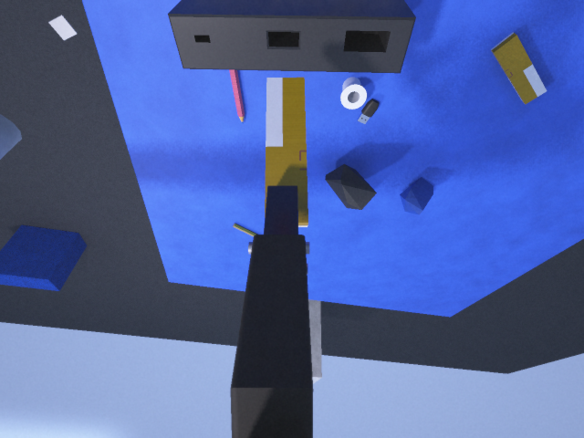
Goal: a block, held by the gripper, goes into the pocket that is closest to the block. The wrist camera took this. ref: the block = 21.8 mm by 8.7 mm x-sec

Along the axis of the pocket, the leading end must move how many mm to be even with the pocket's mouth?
72 mm
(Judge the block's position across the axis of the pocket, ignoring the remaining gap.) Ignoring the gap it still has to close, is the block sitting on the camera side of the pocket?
Yes
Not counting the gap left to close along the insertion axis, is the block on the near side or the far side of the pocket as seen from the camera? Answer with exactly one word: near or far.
near
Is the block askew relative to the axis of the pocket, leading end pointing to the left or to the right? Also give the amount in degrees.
7.0 deg left
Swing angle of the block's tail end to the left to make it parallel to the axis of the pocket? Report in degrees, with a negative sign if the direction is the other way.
7.0
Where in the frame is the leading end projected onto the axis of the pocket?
(276, 85)
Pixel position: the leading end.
(285, 82)
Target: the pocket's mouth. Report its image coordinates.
(283, 40)
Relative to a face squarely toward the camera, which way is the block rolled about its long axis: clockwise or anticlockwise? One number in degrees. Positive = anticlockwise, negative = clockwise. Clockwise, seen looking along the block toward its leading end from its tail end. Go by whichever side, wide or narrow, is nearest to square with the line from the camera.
1.3
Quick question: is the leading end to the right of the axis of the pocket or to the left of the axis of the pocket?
Right
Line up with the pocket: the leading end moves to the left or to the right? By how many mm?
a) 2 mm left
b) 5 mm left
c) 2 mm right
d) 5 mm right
b
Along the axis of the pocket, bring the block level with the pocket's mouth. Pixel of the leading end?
(291, 37)
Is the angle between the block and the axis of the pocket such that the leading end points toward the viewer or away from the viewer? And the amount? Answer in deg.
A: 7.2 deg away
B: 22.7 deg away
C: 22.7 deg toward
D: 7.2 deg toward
C
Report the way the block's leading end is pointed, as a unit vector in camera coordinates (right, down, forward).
[-0.01, -0.96, 0.28]
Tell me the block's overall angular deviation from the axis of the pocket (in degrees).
23.7
